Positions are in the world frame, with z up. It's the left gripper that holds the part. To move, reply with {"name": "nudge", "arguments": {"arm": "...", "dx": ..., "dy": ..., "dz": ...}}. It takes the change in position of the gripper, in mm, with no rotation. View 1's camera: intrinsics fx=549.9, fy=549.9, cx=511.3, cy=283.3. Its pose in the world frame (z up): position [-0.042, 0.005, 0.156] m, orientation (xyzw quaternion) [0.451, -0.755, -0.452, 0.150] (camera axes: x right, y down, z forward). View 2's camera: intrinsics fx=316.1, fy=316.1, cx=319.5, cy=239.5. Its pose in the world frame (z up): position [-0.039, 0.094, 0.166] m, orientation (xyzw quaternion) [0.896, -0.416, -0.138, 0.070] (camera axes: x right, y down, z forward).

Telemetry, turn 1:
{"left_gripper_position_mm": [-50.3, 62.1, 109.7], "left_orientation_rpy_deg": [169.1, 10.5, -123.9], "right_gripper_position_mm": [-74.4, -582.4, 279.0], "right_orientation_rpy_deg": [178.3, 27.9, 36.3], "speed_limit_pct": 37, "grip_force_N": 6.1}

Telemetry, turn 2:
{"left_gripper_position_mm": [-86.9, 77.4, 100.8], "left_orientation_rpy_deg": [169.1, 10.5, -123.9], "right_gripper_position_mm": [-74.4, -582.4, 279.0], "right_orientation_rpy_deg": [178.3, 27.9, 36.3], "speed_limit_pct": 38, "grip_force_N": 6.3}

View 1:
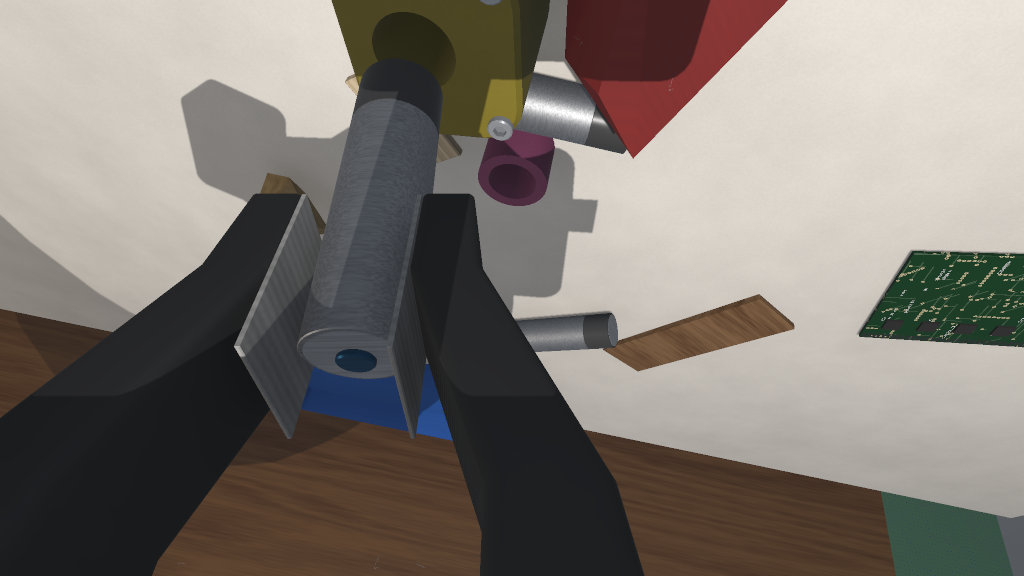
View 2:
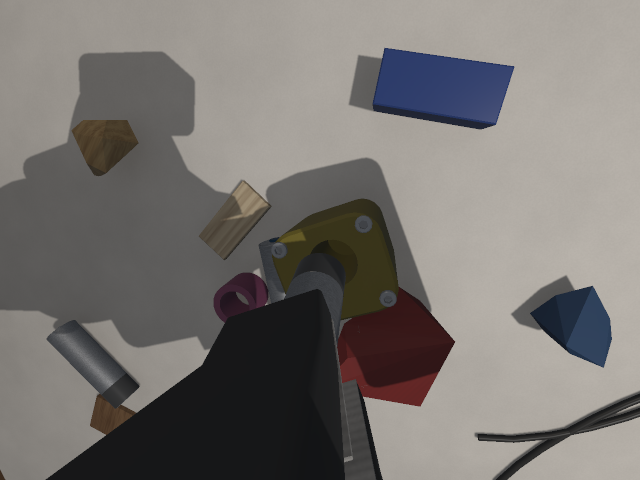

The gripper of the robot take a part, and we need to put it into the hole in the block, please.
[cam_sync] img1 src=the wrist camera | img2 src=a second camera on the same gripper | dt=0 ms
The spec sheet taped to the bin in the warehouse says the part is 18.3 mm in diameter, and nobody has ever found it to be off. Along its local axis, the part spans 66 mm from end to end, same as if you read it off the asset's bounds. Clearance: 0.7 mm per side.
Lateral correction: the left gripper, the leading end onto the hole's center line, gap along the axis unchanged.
{"name": "nudge", "arguments": {"arm": "left", "dx": 2.3, "dy": -1.7, "dz": 0.0}}

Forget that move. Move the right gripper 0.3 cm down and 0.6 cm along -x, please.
{"name": "nudge", "arguments": {"arm": "right", "dx": -6.0, "dy": 0.0, "dz": -3.0}}
